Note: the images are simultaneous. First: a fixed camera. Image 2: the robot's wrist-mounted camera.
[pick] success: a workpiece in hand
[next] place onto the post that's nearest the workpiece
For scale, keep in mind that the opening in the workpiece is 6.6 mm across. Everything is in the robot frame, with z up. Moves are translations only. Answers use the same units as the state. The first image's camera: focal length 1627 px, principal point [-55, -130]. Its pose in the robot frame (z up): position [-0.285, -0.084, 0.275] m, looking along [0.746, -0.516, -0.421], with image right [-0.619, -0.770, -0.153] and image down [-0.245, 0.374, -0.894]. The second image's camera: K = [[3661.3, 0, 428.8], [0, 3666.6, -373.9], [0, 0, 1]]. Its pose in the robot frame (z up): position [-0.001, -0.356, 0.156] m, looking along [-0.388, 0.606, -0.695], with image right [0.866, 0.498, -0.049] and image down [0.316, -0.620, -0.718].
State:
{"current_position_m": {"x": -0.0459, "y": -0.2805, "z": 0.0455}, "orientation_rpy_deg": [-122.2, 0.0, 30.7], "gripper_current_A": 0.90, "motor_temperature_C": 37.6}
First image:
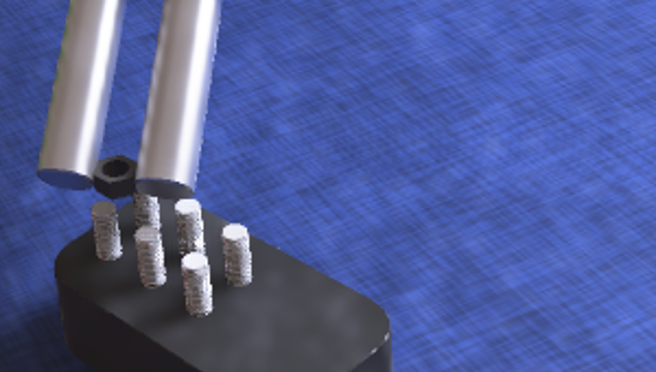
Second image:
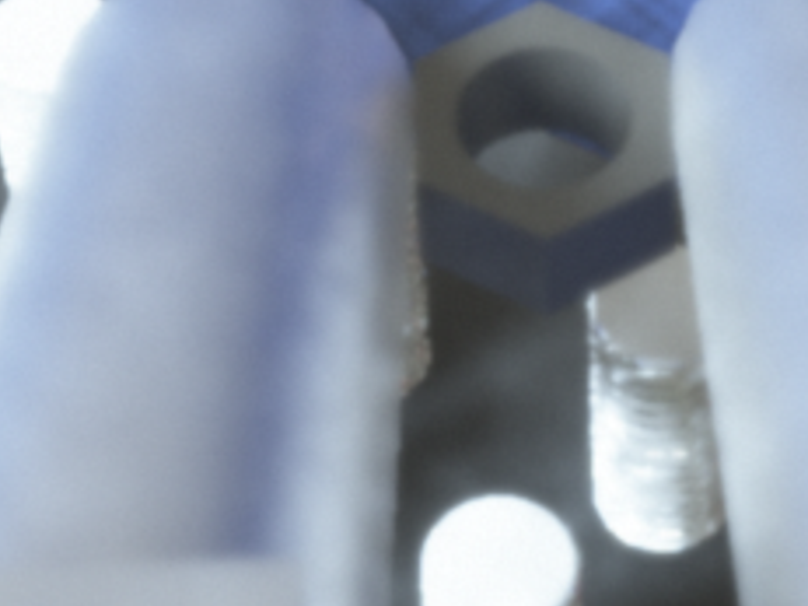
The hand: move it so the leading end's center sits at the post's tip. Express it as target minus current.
{"x": 0.0039, "y": 0.0022, "z": -0.0068}

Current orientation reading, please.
[-122.2, 0.0, 30.7]
